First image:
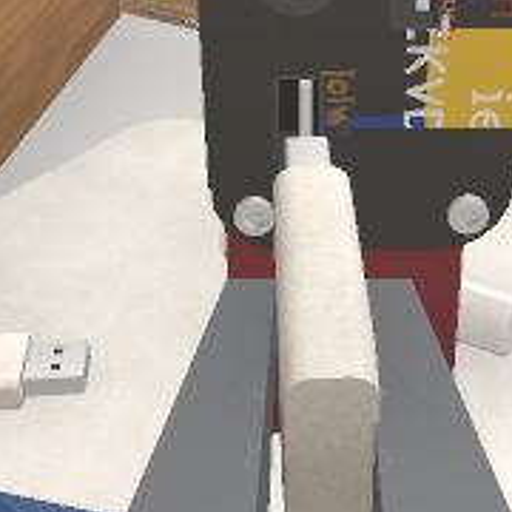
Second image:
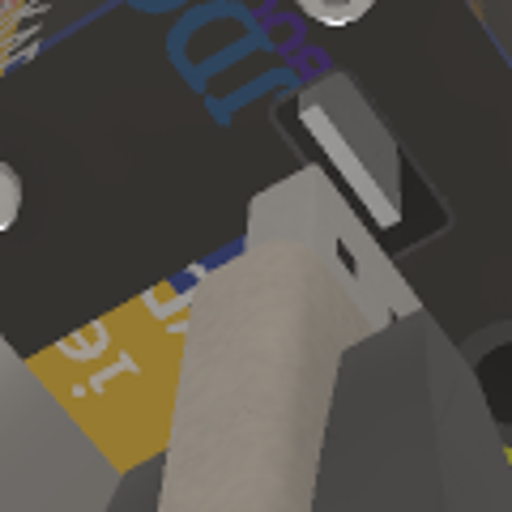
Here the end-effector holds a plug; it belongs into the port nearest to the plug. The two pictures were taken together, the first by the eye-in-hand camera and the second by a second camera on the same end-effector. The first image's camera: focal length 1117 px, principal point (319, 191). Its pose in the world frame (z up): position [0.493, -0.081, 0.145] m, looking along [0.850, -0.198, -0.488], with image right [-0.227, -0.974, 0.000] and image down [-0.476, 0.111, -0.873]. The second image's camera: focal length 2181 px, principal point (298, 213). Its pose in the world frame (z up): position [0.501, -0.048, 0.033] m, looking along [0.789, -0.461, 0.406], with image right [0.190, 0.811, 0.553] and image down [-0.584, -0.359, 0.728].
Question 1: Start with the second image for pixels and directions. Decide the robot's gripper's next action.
Move the plug 1 mm right and 1 mm away from the camera. Then slide it straight in.
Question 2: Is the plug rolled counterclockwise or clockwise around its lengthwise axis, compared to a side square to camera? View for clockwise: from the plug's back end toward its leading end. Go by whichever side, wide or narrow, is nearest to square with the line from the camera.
counterclockwise
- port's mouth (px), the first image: (298, 128)
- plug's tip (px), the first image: (306, 185)
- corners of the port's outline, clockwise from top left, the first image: (275, 79), (320, 79), (320, 176), (277, 176)
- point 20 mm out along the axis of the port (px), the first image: (298, 215)
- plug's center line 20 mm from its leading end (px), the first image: (315, 289)
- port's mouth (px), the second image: (363, 166)
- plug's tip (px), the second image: (341, 256)
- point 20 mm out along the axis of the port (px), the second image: (368, 345)
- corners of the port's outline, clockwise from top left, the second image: (270, 110), (342, 68), (452, 221), (383, 260)
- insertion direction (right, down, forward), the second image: [0.01, -0.49, 0.87]
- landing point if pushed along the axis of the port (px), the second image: (340, 159)
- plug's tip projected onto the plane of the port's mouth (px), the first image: (306, 137)
